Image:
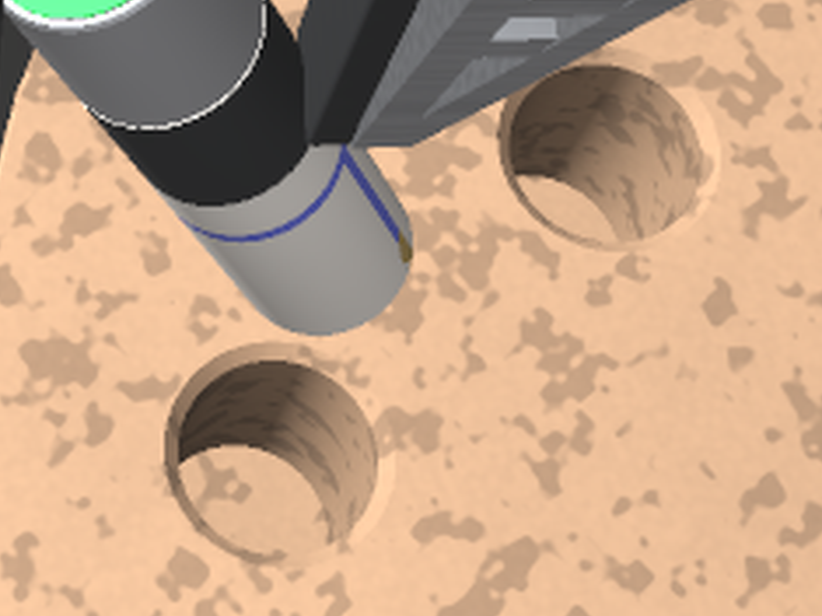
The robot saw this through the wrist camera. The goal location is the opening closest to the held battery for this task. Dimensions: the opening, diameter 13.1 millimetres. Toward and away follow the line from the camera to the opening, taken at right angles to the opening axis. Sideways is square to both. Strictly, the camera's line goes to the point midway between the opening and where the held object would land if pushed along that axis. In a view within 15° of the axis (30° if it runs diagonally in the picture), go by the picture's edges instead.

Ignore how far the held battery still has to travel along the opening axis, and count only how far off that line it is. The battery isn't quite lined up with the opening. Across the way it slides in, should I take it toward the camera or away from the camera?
toward
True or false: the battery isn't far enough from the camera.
False
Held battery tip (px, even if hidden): [325, 252]
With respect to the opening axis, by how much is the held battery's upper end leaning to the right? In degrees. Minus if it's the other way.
-20.8
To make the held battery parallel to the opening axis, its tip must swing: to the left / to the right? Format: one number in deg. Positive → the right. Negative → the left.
-20.8
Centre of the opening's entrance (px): [279, 453]
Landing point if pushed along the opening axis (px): [276, 359]
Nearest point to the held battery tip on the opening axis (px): [329, 356]
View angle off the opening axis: 16.5°
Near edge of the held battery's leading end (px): [292, 330]
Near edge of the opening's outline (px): [237, 541]
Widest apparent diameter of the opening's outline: 205 px
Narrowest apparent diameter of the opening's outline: 191 px
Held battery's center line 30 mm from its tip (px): [173, 47]
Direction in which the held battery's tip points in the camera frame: [0.39, 0.40, 0.83]
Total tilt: 22.5°
